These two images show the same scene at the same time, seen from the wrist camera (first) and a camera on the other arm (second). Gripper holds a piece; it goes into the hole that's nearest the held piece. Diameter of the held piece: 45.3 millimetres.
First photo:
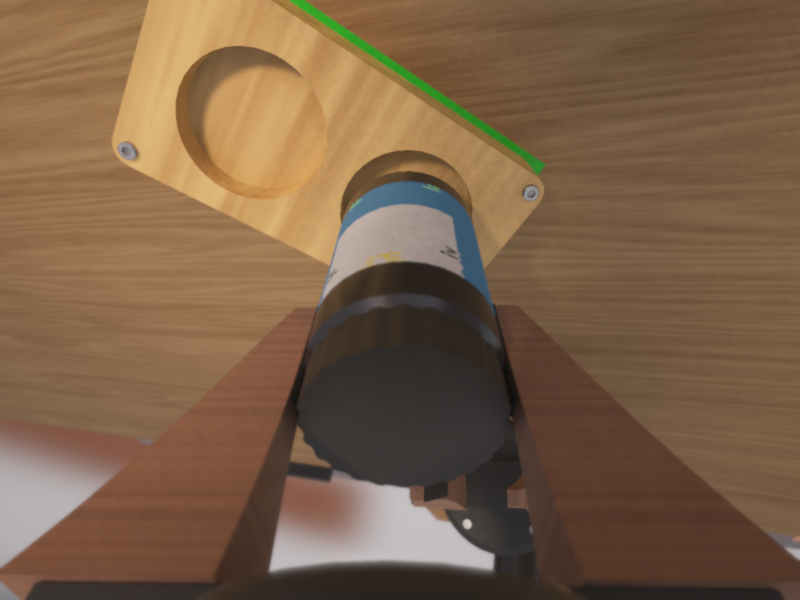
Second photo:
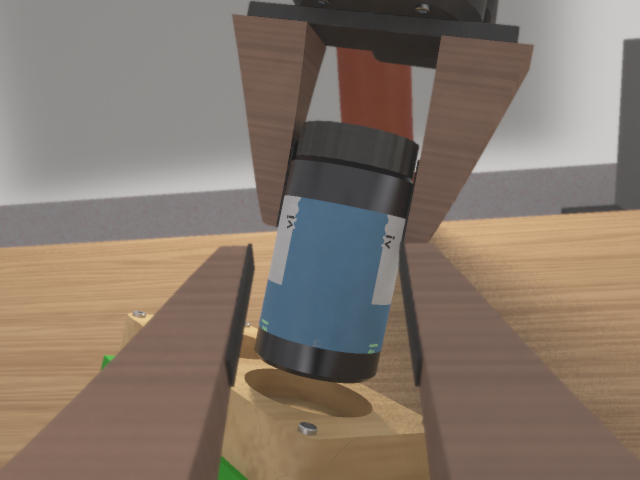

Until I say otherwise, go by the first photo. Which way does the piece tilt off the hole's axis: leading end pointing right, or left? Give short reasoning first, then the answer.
Leading end at [407, 232]
50 mm back along its center line: [405, 319]
If it were straight, that would be at [414, 317]
The difference has a component of 8.7 px left
At about 3.82 px/mm, that's 8.7 / 3.82 = 2.3 mm
Its tail end leans asin(2.3 / 50) = 3° that way, so its leading end points right
Final answer: Right
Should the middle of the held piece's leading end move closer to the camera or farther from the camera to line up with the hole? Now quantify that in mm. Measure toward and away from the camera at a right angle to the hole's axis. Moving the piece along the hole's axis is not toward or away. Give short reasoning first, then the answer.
The first photo: leading end at [407, 232], hole at [406, 216]
The second photo: leading end at [314, 364], hole at [308, 390]
Let g be the gap along the axis, d the offset away from the first photo's camera, and s the offset to the right in the first photo
s ≈ -0.1 mm
In the first photo it looks 5.4 mm out along the axis: 0.41 g + 0.91 d = 5.4
In the second photo it looks 9.4 mm out along the axis: 0.96 g - 0.26 d - 0.05 s = 9.4
Solving: g = 10.2 mm, d = 1.4 mm
Final answer: Closer, 1.4 mm
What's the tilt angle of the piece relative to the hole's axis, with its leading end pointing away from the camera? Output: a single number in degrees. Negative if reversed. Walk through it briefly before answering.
Leading end at [407, 232]
50 mm back along its center line: [405, 319]
If it were straight, that would be at [414, 317]
The difference has a component of 1.5 px farther from the camera
At about 3.06 px/mm, that's 1.5 / 3.06 = 0.5 mm
Its tail end leans asin(0.5 / 50) = 1° that way, so its leading end points closer to the camera
Final answer: -1
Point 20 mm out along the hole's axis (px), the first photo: [408, 241]
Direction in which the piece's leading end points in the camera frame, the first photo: [0.02, -0.58, 0.82]
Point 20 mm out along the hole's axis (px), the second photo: [321, 338]
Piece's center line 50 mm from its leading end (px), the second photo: [341, 230]
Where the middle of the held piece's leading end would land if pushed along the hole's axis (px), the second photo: [307, 391]
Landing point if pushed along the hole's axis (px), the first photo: [406, 219]
